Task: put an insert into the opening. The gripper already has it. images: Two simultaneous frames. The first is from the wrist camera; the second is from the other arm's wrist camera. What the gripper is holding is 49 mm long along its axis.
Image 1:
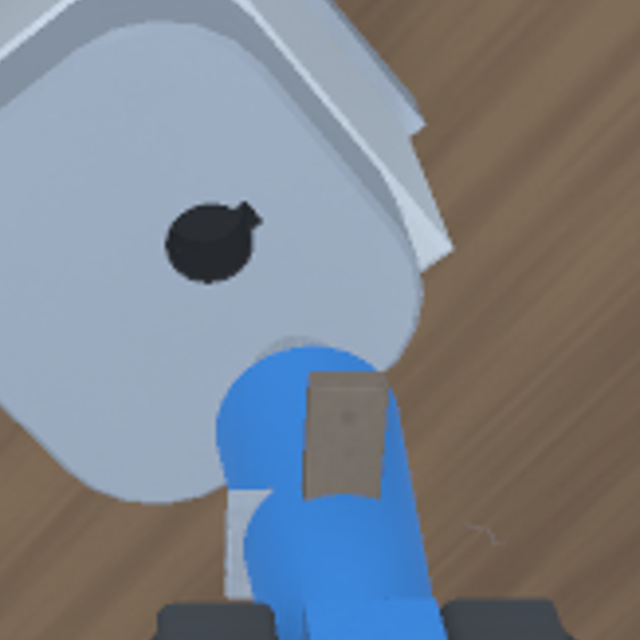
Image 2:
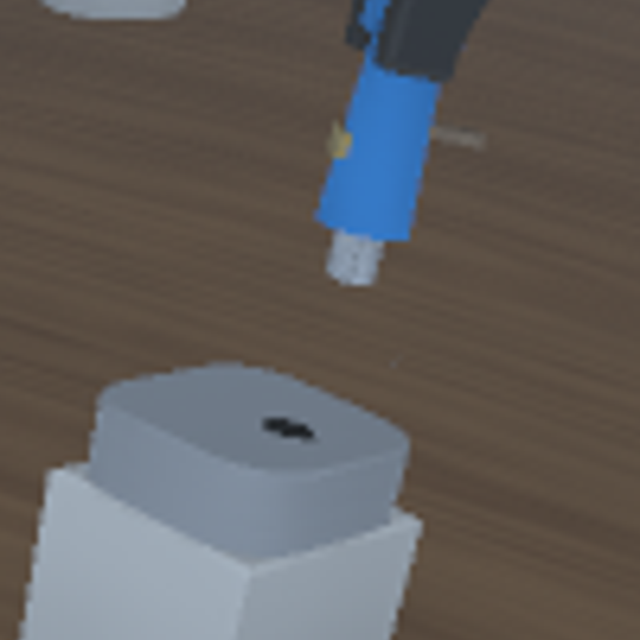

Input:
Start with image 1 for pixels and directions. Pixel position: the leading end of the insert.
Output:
(295, 373)

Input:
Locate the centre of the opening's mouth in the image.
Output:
(209, 244)

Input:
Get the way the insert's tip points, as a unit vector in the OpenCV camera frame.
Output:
[-0.05, -0.46, 0.89]

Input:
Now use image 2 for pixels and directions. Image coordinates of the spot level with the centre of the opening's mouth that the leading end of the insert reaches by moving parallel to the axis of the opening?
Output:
(308, 441)

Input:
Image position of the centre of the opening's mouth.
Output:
(288, 428)

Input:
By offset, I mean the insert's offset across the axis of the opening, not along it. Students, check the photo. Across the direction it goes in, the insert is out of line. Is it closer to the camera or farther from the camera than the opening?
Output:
Closer

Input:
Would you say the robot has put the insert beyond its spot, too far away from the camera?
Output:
No

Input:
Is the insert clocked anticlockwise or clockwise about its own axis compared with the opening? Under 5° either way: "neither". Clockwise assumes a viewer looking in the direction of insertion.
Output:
clockwise

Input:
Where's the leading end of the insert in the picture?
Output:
(349, 277)

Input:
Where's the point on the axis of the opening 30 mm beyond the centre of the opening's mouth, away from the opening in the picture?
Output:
(335, 234)

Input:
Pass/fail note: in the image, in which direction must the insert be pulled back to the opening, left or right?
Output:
Left

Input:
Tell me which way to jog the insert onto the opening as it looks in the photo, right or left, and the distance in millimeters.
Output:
Left, 3.4 millimeters

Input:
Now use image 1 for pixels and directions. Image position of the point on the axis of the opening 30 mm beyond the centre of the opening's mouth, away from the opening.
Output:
(238, 434)

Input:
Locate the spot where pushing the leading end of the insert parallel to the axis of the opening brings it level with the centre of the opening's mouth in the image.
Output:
(263, 220)

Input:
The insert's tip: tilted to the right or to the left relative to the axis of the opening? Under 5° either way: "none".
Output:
none
